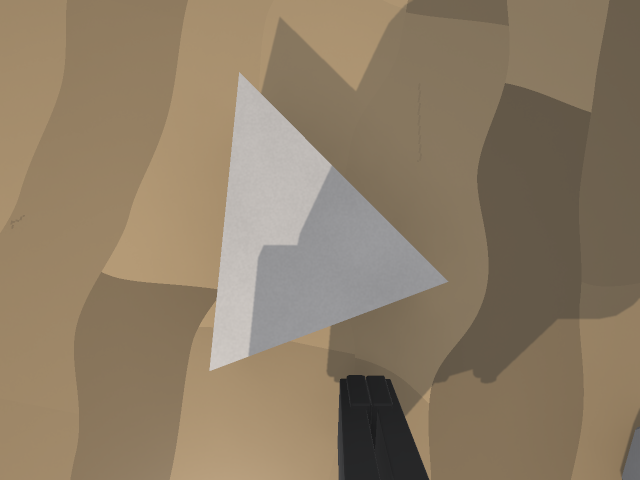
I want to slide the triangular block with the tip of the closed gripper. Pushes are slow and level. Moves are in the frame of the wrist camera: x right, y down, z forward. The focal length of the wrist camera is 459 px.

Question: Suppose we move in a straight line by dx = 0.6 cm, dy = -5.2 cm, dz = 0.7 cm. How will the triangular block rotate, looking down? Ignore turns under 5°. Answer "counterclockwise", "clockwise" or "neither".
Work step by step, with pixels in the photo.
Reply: The push goes from (363, 411) to (379, 247).
In the photo, it goes mostly up.
The center of mass is at (300, 245).
The push's line passes right of the center of mass.
Pushing up, right of the center of mass, turns it counterclockwise.
Answer: counterclockwise
